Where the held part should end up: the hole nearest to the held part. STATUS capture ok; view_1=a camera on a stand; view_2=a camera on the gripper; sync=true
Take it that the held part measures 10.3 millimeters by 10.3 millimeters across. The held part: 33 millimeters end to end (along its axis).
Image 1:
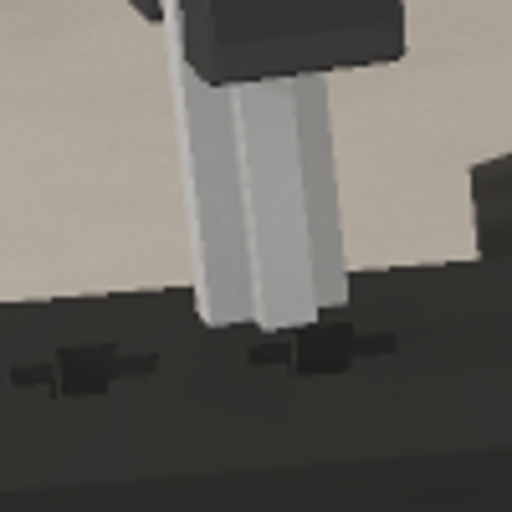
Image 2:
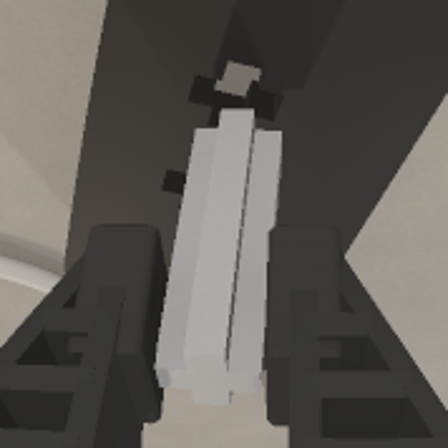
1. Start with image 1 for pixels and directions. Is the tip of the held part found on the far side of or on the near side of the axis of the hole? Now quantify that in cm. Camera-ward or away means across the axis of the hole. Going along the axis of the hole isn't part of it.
0.13 cm to the near side
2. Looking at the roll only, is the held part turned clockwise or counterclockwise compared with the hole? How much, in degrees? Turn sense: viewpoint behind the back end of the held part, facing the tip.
17° counterclockwise
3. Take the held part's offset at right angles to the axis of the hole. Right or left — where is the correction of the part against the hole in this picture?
Right
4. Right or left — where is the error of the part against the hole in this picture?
Left
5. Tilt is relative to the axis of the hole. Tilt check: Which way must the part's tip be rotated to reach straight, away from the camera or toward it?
The tip must be rotated 2° away from the camera.
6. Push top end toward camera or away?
toward
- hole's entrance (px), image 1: (320, 349)
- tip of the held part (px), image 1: (273, 307)
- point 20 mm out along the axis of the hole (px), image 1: (290, 83)
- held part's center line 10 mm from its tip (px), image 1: (258, 173)
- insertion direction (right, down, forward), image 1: [0.11, 0.91, 0.40]
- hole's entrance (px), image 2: (235, 98)
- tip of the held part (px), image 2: (239, 140)
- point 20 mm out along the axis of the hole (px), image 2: (222, 228)
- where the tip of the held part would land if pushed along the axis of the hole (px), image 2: (241, 117)
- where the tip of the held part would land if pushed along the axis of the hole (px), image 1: (279, 360)
